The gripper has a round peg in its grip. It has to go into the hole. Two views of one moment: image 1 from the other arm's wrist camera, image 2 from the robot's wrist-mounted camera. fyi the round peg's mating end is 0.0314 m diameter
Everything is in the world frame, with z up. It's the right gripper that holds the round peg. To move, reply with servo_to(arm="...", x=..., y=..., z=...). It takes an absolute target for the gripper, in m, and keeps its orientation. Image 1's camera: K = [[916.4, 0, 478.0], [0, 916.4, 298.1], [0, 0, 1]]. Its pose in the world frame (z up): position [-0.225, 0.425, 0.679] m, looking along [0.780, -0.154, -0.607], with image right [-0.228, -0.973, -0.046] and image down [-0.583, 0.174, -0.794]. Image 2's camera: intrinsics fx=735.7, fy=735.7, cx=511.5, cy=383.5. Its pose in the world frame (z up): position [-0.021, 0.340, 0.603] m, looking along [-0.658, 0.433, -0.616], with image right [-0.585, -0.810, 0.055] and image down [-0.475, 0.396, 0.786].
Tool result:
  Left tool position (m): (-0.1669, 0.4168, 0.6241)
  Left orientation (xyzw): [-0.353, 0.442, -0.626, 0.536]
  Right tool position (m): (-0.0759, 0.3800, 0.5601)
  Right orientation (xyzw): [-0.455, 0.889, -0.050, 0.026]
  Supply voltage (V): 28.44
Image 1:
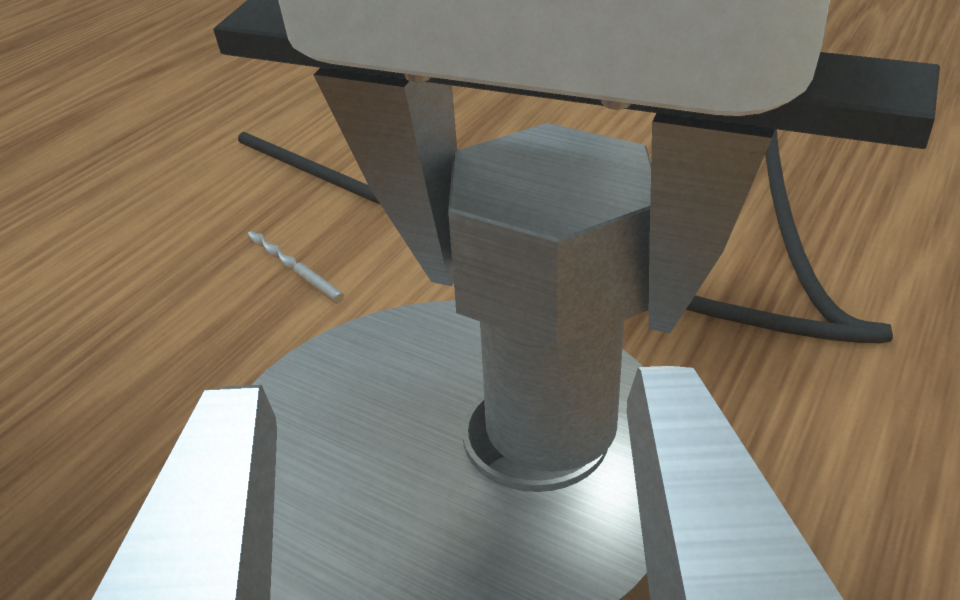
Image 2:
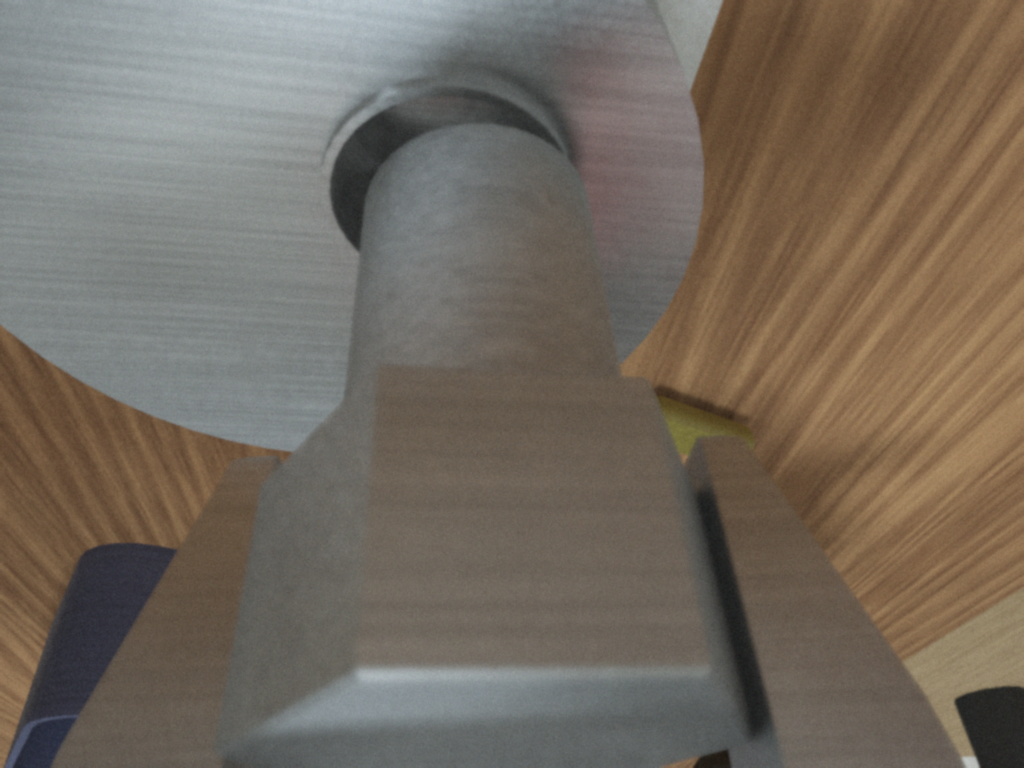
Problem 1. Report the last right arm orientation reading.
[-0.455, 0.889, -0.050, 0.026]
